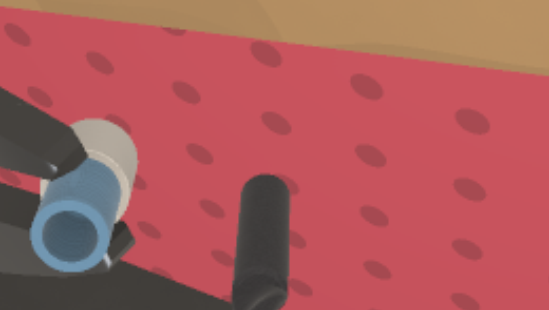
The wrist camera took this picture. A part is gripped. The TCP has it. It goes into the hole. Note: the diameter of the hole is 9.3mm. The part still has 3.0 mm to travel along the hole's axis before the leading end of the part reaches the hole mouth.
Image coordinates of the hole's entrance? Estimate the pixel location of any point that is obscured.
(69, 236)

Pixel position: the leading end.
(265, 194)

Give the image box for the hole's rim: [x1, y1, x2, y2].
[41, 210, 98, 262]

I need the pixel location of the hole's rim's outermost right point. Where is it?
(97, 241)

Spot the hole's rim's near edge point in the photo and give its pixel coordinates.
(73, 211)

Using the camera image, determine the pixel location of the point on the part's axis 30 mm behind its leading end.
(260, 279)

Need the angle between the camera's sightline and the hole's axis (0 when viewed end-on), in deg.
25°

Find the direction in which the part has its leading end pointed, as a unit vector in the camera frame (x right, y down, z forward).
[0.03, -0.46, 0.89]

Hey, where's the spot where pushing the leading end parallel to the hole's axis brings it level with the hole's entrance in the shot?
(265, 188)

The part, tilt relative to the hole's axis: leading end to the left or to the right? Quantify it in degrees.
right, 1°

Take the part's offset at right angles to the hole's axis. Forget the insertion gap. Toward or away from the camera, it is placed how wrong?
Too much toward the camera

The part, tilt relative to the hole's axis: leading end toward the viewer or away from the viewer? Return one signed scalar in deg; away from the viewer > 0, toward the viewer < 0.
-2

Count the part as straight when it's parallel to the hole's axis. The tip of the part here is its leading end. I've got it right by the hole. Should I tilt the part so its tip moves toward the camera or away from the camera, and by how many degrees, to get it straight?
Tip away from the camera, 2°

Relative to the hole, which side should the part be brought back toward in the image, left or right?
Left

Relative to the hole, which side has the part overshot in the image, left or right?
Right

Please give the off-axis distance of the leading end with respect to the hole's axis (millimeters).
33.5 mm
